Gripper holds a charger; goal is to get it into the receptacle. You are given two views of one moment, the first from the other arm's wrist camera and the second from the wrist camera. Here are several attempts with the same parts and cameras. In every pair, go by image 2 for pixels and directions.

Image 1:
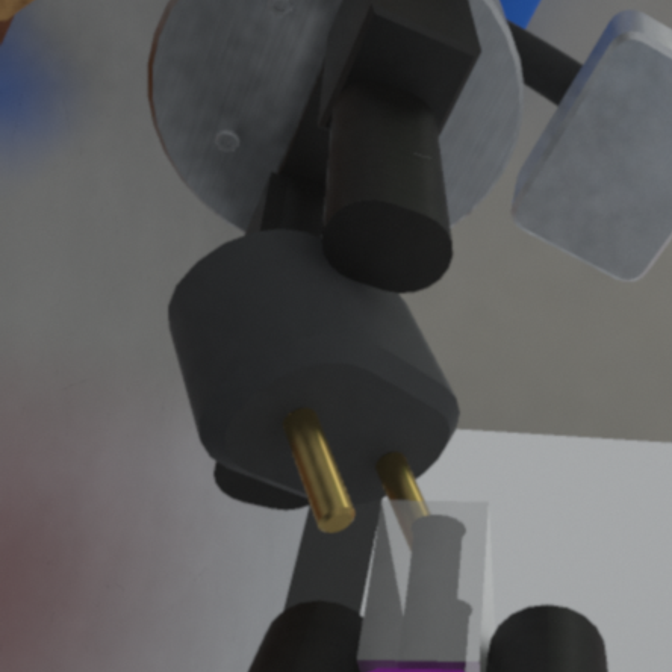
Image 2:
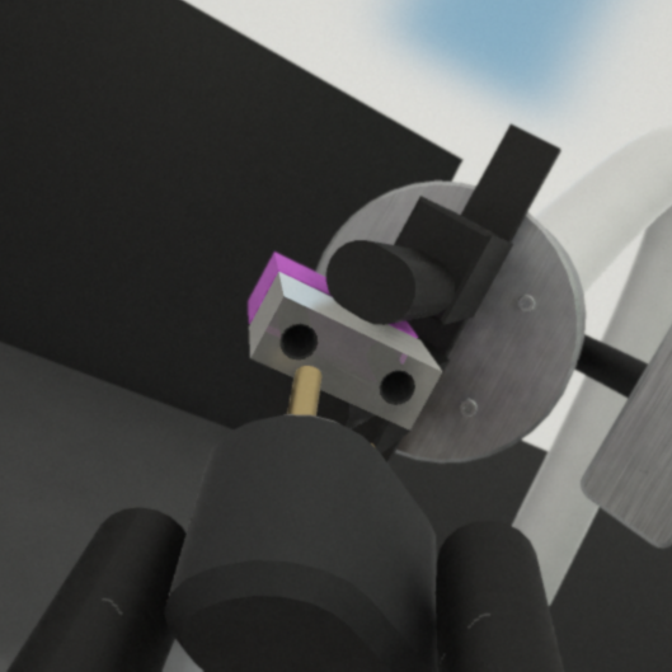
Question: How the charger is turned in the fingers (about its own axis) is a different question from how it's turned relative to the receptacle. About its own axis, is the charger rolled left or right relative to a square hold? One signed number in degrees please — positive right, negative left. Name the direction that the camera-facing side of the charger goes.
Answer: -27
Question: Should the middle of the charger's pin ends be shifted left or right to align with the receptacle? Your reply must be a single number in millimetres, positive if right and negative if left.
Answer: 4.4
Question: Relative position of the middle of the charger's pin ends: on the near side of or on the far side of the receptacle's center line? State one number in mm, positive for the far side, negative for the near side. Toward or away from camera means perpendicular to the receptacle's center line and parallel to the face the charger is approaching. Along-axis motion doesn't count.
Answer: 5.6
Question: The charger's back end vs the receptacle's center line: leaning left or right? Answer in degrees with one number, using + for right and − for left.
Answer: -19
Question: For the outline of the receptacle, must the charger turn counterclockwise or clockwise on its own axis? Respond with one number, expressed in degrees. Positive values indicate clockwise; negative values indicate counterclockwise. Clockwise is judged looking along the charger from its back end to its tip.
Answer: -33
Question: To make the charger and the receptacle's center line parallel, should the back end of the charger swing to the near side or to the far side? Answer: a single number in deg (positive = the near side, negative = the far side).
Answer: 20
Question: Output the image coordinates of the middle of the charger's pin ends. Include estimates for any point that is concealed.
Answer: (337, 411)
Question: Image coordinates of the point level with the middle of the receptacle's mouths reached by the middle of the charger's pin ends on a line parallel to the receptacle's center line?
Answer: (334, 403)

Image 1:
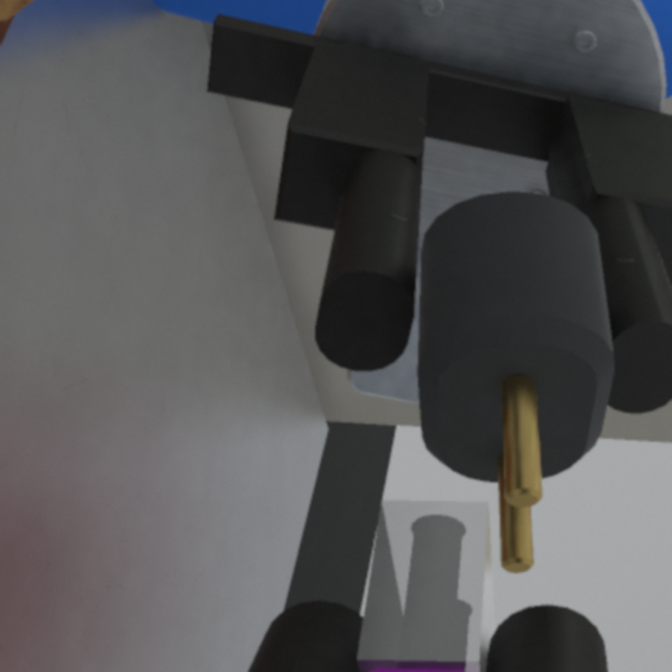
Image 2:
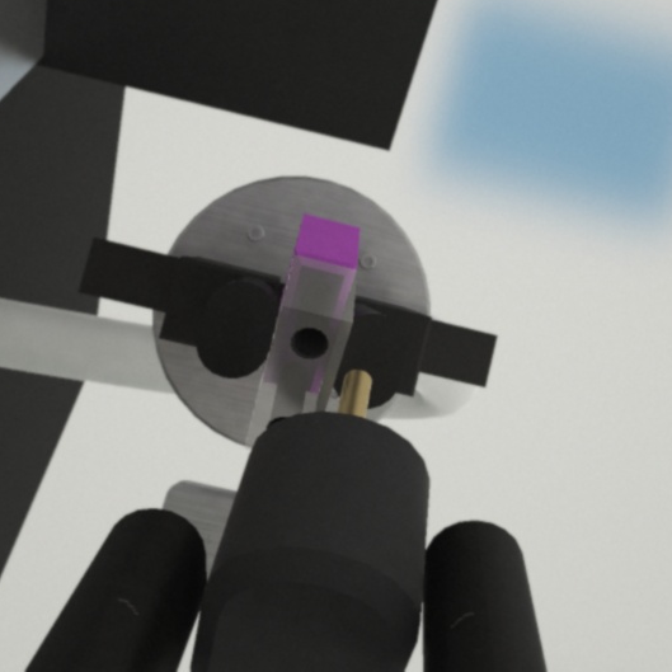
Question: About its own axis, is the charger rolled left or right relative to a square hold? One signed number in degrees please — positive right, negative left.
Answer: 12
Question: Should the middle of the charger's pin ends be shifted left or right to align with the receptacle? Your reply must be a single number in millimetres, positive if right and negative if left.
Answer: -9.0
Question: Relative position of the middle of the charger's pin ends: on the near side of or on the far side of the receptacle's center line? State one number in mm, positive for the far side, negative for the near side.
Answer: 1.8
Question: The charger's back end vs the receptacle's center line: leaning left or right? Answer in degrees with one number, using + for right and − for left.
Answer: -5
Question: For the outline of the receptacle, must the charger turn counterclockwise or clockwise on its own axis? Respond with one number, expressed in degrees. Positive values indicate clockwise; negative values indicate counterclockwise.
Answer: 3
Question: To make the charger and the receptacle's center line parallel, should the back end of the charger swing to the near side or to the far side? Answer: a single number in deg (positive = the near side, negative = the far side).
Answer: 5
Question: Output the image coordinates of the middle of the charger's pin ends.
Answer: (346, 419)
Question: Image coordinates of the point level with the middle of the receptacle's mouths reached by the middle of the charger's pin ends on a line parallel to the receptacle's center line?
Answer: (347, 402)
